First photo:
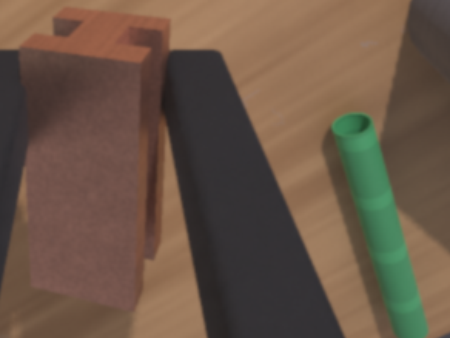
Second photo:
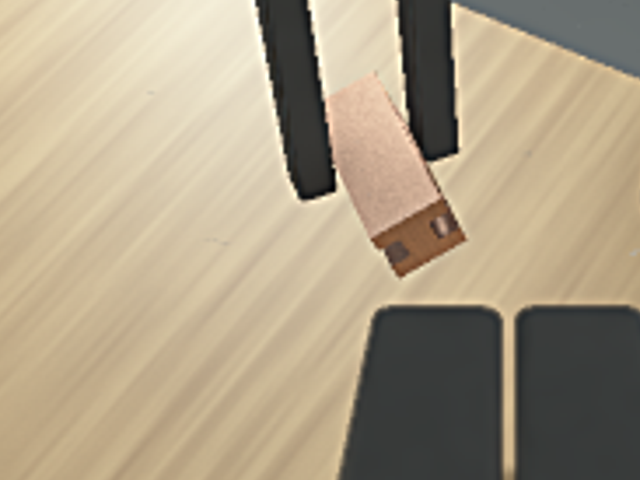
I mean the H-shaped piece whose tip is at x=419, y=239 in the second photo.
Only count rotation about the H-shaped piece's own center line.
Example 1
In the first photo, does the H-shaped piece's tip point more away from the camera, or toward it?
away
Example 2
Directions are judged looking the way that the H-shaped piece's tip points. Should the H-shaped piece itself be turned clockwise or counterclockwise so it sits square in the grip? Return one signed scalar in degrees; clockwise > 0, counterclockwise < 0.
-19
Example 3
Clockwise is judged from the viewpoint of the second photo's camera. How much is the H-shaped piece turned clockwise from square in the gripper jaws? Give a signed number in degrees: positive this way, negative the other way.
-19
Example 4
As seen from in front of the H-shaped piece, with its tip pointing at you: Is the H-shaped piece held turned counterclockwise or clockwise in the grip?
counterclockwise
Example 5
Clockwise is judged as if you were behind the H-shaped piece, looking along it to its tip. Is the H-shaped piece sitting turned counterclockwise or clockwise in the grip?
clockwise
